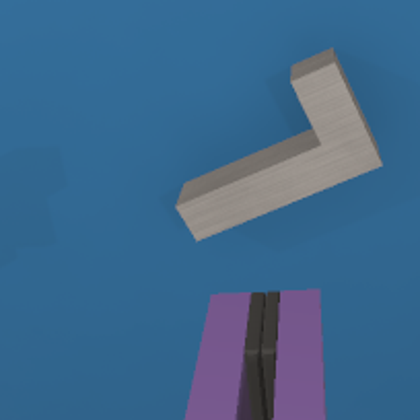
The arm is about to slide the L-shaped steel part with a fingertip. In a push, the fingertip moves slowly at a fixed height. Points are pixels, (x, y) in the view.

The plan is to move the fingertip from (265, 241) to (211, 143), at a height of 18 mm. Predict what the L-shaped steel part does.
It slides, and turns clockwise by about 50° (seen from above).
